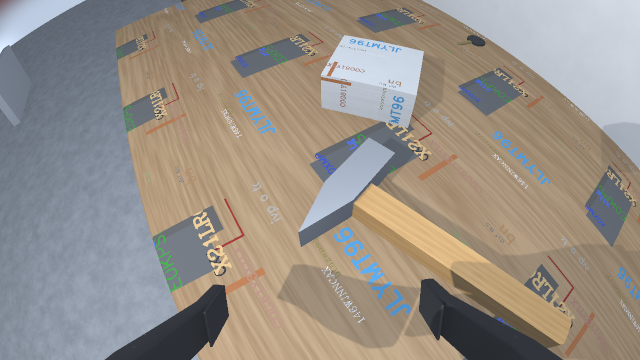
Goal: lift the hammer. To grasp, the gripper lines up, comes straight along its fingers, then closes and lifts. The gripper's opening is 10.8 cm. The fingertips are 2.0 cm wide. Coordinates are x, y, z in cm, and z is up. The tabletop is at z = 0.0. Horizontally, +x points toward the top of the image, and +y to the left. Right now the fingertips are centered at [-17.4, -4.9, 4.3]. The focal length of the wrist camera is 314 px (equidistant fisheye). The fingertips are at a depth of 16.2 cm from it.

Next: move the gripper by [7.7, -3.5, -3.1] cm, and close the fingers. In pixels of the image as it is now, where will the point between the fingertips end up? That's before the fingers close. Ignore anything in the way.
[370, 207]

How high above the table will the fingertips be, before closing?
1.2 cm

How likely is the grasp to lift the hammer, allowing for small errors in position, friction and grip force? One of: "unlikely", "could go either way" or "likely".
unlikely
